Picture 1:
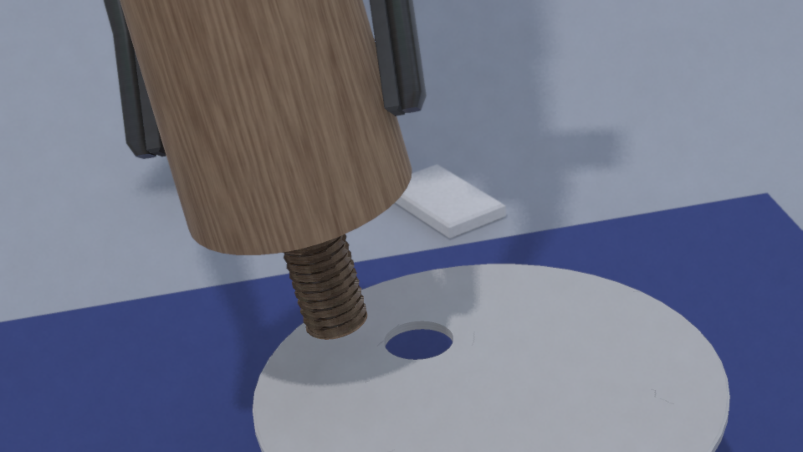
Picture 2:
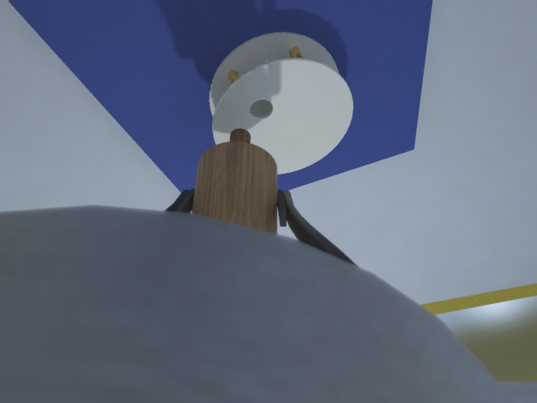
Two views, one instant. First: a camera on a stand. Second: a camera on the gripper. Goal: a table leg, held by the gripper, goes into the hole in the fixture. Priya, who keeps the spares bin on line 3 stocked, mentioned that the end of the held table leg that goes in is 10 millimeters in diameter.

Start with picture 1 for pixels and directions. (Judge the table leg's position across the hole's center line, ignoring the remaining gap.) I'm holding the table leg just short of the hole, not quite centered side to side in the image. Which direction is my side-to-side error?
Leftward.
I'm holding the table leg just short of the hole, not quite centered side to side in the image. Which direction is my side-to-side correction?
Rightward.
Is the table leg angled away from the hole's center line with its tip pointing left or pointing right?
Right
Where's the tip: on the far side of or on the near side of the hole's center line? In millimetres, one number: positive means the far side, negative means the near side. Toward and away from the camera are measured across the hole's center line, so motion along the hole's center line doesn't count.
-5.6
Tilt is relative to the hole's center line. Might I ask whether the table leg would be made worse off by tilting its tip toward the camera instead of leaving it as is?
Yes
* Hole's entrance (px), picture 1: (418, 340)
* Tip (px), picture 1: (337, 322)
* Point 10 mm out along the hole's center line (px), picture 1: (414, 286)
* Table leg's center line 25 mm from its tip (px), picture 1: (295, 179)
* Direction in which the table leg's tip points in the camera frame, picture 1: [0.23, 0.86, 0.46]
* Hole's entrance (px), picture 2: (261, 109)
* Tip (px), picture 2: (240, 135)
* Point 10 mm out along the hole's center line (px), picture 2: (265, 123)
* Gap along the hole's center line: 8.1 mm
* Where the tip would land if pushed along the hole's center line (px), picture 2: (238, 124)
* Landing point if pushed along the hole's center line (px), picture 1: (341, 366)
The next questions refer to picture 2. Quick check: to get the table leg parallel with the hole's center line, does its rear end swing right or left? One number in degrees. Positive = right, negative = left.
9
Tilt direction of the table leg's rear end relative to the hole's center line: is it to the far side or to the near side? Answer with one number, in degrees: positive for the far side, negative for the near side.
-2
